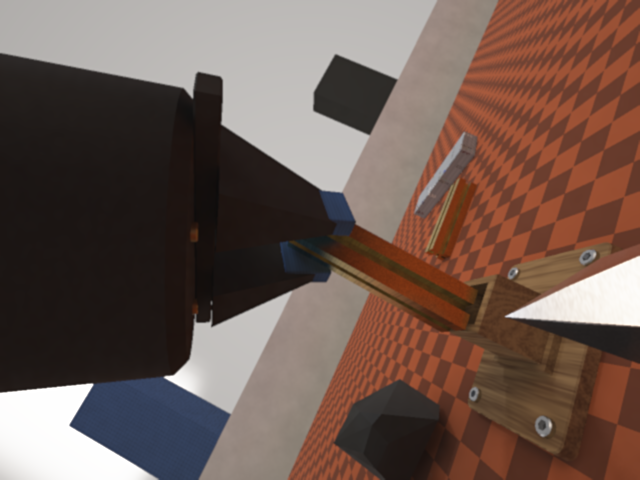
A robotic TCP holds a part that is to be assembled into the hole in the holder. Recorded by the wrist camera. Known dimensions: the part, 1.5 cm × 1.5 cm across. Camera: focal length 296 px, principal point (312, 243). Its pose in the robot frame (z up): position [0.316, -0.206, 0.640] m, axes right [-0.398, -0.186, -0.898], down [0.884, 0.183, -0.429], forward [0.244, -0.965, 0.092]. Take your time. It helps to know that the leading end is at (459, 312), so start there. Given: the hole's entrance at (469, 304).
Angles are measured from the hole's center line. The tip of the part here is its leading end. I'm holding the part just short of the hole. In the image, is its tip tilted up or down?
Down

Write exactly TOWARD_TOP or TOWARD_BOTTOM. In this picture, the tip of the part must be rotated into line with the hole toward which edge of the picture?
TOWARD_TOP

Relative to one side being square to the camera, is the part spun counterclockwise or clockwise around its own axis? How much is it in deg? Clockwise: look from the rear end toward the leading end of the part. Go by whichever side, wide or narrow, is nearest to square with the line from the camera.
counterclockwise, 22°

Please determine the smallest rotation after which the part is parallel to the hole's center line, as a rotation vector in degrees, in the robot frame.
[0, 4, 0]

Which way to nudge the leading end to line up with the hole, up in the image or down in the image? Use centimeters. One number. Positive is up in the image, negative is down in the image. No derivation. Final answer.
0.43

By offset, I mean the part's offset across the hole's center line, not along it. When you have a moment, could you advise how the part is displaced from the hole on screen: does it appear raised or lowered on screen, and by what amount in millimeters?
Lowered, 4.3 mm

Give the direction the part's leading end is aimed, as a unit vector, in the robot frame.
[0.06, -0.01, -1.00]

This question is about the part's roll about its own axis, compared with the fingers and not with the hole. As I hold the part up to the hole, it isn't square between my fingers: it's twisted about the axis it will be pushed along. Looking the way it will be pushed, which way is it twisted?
Clockwise

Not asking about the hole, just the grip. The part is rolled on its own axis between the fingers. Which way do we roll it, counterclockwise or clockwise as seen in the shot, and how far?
Counterclockwise, 27°
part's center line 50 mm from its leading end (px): (337, 245)
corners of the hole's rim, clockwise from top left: (465, 286), (488, 282), (474, 324), (452, 323)
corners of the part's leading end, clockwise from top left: (453, 297), (478, 290), (465, 329), (441, 332)
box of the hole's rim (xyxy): [452, 282, 488, 324]
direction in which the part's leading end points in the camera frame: [0.87, 0.48, -0.07]
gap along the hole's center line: 0.16 cm
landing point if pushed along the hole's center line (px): (463, 314)
